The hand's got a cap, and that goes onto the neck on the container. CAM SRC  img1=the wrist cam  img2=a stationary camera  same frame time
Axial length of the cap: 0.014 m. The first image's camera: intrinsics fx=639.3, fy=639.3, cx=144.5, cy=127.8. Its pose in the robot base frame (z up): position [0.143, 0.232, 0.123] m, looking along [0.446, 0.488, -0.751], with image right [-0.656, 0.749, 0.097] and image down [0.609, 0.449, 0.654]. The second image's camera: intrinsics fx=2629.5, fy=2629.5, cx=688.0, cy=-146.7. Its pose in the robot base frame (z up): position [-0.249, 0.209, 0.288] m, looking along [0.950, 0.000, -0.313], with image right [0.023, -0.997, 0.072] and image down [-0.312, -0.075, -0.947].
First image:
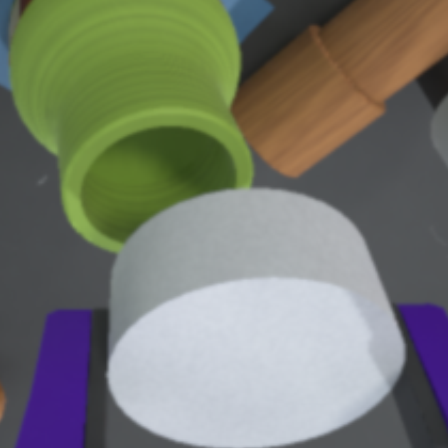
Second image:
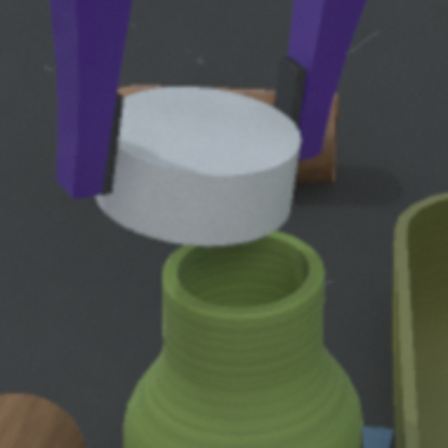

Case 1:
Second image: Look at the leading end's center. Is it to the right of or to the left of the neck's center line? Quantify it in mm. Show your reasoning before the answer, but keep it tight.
Leading end at [193, 199], neck at [243, 270]
Gap along the axis ≈ 16.1 mm
Pushed straight on, it lands at [194, 273]
Its miss has a component of 49.5 px left
Scale that way ≈ 5.46 px/mm
Offset = 49.5 / 5.46 = 9.1 mm
So: Left, 9.1 mm
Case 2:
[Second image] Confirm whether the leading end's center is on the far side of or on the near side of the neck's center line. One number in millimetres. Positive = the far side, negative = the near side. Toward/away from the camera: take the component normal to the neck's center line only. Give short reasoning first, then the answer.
The second image: leading end at [193, 199], neck at [243, 270]
The first image: leading end at [238, 282], neck at [159, 190]
Let g be the gap along the axis, d the offset away from the second image's camera, and s the offset to the right in the second image
s ≈ -9.1 mm
In the second image it looks 13.1 mm out along the axis: 0.83 g + 0.55 d + 0.01 s = 13.1
In the first image it looks 7.1 mm across the axis (right is positive): -0.67 d - 0.74 s = 7.1
Solving: g = 16.3 mm, d = -0.5 mm
So: -0.5
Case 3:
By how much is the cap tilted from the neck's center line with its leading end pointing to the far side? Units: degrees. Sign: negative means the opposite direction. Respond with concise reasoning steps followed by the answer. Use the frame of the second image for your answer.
If it were straight, the cap would be seen about 58° from end-on
It's seen about 63° from end-on
Its back end leans 63 - 58 = 5° to the far side, so its leading end points to the near side
So: -5
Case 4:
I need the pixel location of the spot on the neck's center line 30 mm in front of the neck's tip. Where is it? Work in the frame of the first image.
[208, 361]
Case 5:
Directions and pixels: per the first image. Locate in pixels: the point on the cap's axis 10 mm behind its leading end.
[249, 344]
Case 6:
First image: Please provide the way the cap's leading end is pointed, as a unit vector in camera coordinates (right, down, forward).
[-0.02, -0.60, 0.80]
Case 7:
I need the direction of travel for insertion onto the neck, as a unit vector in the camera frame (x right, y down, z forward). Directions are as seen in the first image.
[-0.17, -0.58, 0.79]
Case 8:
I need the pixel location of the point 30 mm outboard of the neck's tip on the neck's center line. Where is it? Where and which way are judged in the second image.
[243, 131]
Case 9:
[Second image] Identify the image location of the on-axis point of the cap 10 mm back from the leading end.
[199, 150]
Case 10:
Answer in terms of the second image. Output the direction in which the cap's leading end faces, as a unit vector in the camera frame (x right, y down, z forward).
[-0.18, 0.93, 0.32]
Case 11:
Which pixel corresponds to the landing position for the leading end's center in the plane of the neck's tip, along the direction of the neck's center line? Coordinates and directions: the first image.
[210, 203]
